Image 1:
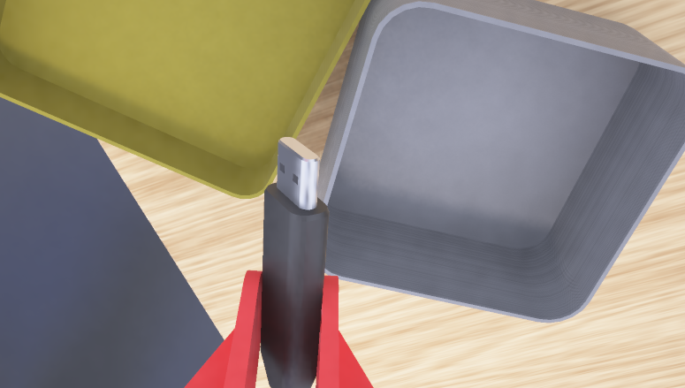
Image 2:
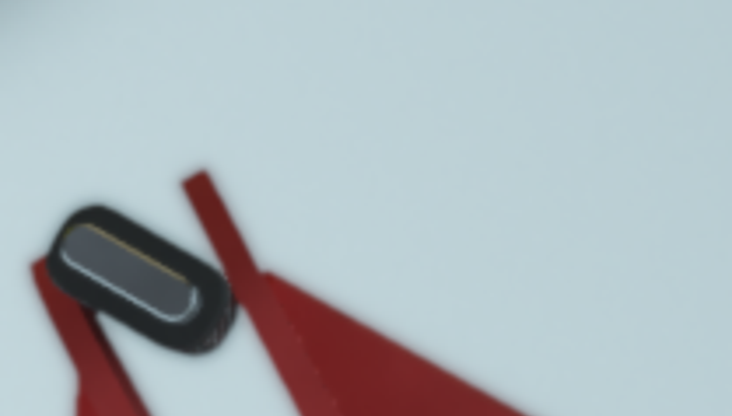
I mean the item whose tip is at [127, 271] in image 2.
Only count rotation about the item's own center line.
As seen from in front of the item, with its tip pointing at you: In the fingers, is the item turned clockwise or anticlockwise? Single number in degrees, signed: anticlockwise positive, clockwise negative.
31
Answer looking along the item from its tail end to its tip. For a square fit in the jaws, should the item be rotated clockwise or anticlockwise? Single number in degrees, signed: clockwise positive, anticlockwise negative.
-31
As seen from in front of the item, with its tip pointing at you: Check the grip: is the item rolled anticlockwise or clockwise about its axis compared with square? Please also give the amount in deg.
anticlockwise, 31°
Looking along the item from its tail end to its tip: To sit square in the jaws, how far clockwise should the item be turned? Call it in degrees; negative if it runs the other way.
-31
